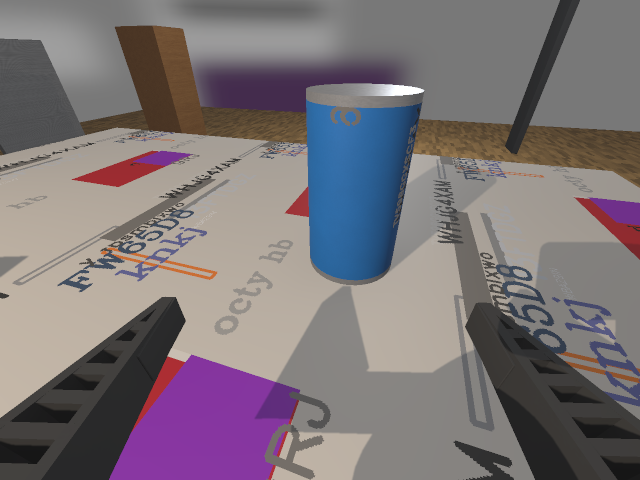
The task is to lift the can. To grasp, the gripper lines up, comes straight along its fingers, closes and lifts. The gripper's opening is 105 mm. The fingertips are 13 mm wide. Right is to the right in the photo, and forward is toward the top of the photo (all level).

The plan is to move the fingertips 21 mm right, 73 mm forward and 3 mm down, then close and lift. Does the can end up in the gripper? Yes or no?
No

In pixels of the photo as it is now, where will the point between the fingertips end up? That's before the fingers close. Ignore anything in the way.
[358, 218]
